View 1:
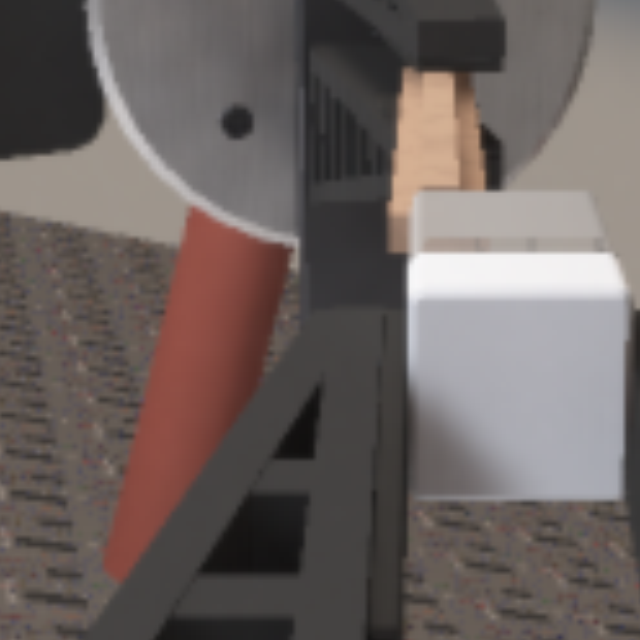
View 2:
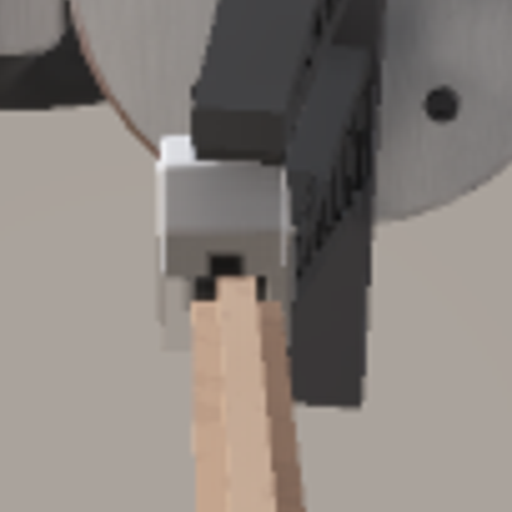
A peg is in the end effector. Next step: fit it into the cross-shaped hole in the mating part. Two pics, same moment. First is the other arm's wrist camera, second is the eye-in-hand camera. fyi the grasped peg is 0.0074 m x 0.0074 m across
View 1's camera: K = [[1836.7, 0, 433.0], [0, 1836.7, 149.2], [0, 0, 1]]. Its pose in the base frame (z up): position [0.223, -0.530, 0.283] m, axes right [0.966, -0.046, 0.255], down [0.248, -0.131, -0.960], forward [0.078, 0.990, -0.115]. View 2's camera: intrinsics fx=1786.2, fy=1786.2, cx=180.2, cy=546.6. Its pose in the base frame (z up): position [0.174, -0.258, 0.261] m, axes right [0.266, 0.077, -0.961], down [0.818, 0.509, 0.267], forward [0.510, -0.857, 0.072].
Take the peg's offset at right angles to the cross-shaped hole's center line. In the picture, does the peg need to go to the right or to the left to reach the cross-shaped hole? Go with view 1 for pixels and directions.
It needs to go to the right.

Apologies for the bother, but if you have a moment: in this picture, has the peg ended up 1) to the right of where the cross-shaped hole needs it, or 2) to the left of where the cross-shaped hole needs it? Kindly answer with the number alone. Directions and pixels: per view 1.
2

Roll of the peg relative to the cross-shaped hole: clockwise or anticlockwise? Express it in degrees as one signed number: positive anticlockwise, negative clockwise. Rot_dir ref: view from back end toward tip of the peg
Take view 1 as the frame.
0
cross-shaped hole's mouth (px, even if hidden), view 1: (503, 277)
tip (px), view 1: (439, 233)
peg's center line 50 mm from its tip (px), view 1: (437, 110)
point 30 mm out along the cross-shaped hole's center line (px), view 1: (489, 179)
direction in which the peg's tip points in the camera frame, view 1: [0.00, 0.20, -0.98]
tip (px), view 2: (236, 318)
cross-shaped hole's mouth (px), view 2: (225, 293)
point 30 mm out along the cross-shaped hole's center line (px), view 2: (235, 461)
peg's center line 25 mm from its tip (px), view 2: (246, 472)
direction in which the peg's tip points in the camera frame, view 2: [0.00, -0.55, 0.83]
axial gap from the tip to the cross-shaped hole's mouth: 13.7 mm
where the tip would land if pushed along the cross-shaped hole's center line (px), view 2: (231, 250)
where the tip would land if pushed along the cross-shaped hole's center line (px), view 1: (440, 284)
